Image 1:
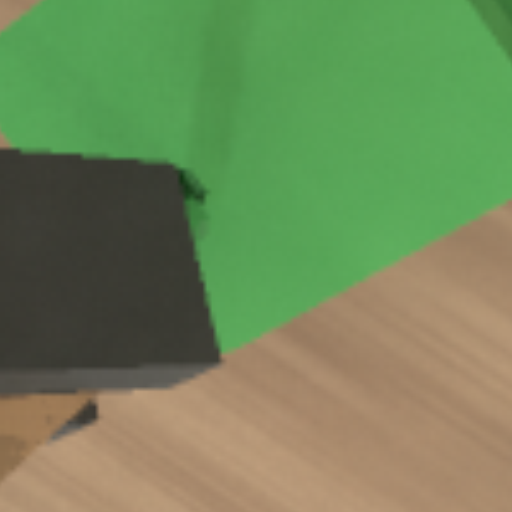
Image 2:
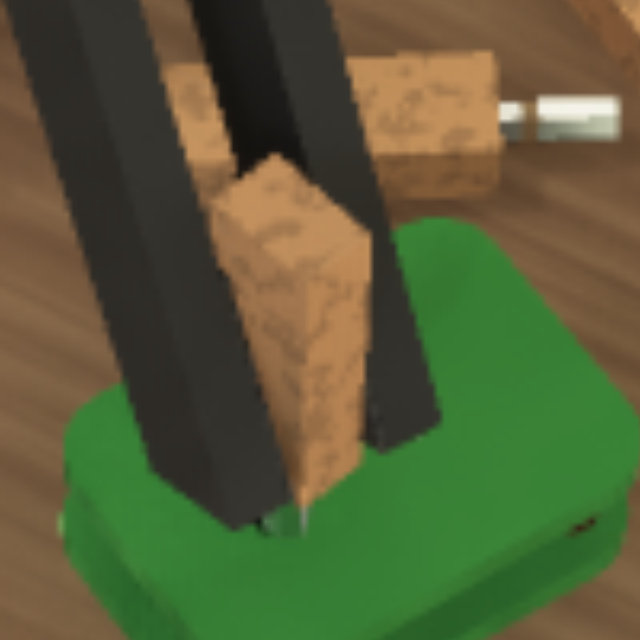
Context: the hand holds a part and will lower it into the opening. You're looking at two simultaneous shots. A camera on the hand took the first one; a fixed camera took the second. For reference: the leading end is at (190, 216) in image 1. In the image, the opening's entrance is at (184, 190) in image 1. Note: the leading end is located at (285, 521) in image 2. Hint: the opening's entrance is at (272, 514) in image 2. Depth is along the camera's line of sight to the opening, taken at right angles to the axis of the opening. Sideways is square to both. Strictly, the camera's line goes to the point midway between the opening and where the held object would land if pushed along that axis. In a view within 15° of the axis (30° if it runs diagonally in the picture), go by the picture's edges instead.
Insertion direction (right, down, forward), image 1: [0.36, -0.50, 0.79]
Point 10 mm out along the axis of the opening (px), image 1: (121, 246)

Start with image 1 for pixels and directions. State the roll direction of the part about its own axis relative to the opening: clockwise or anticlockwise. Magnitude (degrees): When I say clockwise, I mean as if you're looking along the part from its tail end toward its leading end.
Unclear from this view: somewhere between 3 deg clockwise and 30 deg anticlockwise. A closer look or another angle would help.
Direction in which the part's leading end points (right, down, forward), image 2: [0.08, 0.40, 0.91]
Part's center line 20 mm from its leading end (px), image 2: (288, 386)

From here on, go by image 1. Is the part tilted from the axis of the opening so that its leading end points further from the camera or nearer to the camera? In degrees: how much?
Unclear from this view: somewhere between 20 deg nearer and 16 deg further. I'd look again from closer, or from another side.
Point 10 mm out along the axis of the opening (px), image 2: (278, 450)
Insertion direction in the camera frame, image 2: [0.05, 0.38, 0.92]
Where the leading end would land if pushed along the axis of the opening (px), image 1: (198, 208)
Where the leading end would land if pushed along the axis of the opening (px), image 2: (284, 530)

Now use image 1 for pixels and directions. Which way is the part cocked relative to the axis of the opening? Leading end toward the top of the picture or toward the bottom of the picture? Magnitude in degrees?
Unclear from this view: somewhere between 20 deg up and 16 deg down. A closer look or another angle would help.
